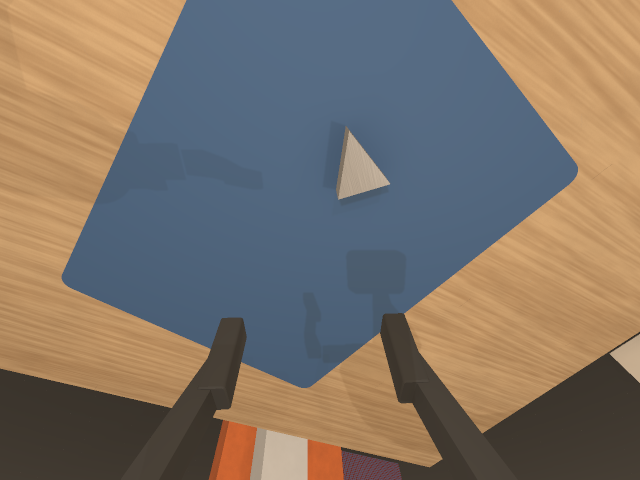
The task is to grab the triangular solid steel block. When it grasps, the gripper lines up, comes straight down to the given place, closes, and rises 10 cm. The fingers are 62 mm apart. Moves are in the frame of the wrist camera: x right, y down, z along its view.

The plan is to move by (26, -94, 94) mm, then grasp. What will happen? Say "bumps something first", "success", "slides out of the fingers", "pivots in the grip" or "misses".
success
